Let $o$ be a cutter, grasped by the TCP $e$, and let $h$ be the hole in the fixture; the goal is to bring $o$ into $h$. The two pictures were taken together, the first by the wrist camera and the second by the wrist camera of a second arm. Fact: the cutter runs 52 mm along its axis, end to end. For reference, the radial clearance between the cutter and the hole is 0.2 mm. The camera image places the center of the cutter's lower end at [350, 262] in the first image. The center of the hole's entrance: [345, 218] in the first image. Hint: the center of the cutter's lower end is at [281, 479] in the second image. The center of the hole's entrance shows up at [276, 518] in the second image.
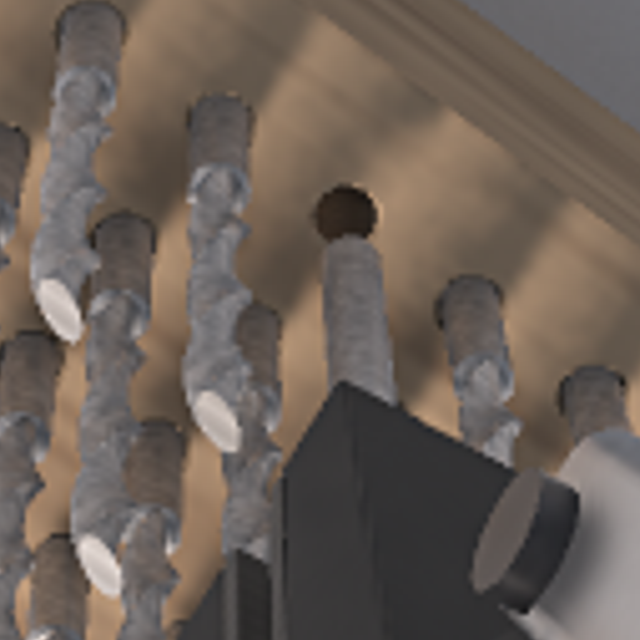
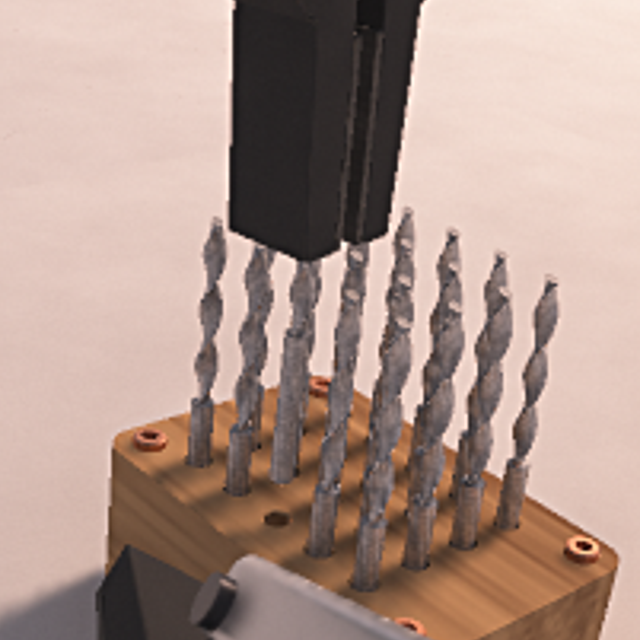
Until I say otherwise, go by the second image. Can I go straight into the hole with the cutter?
Yes. It's lined up and straight, so push it straight in.
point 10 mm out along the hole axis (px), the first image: [352, 286]
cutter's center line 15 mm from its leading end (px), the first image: [360, 374]
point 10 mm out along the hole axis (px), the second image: [283, 459]
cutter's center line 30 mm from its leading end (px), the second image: [302, 287]
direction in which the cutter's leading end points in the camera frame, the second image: [-0.03, 0.92, 0.38]
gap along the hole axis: 7 mm
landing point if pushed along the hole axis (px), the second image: [276, 518]
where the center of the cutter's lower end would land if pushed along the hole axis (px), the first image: [346, 218]
